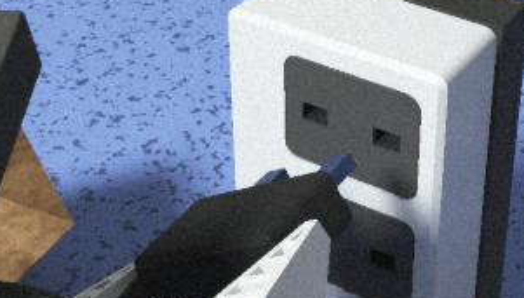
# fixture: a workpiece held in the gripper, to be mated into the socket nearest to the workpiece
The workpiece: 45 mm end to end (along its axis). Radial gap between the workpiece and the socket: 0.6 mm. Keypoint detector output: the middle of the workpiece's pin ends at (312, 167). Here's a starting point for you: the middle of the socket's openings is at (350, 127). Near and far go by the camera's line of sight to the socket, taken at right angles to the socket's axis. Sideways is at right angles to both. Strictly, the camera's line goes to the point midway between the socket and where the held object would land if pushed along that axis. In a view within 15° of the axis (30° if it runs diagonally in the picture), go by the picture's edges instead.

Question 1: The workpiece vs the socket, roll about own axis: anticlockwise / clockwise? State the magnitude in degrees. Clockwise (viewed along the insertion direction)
Anticlockwise, 32°
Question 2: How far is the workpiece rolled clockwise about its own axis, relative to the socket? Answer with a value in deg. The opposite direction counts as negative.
-32
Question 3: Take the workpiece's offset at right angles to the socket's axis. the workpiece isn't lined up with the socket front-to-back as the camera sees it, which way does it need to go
forward, toward the camera
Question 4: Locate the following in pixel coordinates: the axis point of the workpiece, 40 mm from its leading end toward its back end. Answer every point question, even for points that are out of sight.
(218, 265)
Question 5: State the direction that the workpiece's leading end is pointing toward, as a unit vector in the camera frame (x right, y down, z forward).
[0.43, -0.44, 0.79]
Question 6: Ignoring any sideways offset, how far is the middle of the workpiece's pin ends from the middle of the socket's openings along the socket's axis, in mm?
18 mm
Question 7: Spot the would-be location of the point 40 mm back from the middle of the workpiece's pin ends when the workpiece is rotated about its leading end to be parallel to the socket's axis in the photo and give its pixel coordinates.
(211, 260)
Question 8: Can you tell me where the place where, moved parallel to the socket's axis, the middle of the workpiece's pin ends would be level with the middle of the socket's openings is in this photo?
(349, 132)
